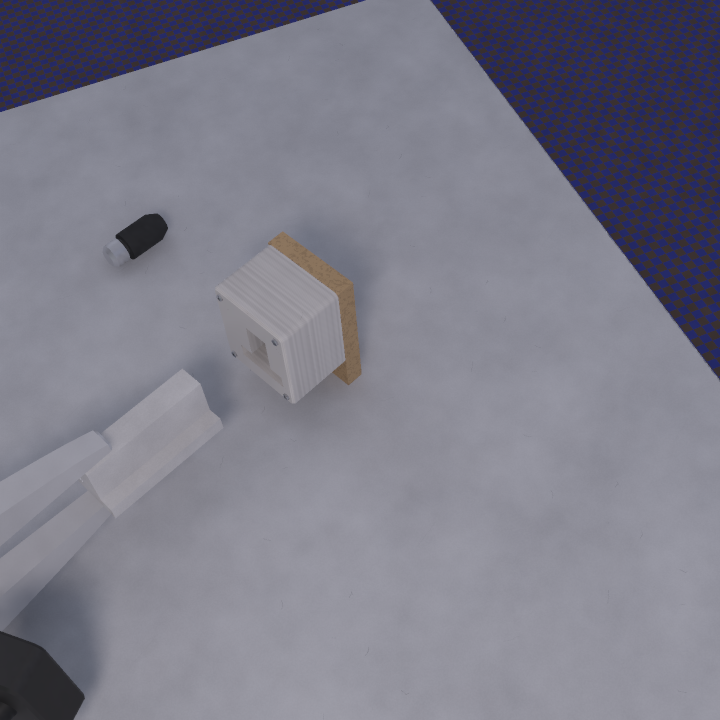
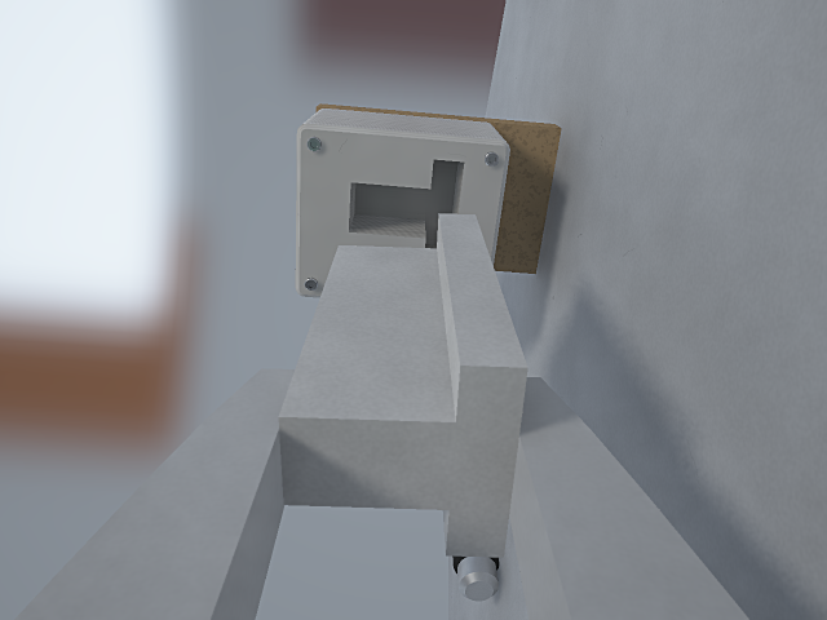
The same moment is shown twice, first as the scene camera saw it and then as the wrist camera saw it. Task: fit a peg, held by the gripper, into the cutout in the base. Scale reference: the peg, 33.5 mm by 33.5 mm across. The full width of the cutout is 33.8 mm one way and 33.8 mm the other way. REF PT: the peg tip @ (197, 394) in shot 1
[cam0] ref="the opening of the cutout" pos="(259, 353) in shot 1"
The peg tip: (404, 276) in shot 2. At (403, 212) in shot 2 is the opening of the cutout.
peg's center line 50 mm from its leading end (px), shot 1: (126, 452)
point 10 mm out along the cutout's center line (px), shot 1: (246, 364)
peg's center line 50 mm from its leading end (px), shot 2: (401, 375)
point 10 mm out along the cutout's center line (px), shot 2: (403, 221)
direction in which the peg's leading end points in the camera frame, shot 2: [0.00, -0.40, 0.92]
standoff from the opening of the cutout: 40.9 mm
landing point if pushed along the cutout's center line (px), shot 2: (406, 229)
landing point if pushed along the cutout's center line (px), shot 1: (252, 349)
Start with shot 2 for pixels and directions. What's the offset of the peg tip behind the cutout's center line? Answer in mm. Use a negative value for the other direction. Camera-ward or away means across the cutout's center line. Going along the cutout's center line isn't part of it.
5.6
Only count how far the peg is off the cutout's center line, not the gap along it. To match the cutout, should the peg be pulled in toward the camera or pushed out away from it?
Pulled in
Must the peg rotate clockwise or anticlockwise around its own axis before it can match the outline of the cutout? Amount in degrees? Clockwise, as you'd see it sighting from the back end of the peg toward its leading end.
clockwise, 3°
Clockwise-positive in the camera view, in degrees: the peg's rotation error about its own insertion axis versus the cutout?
-3°
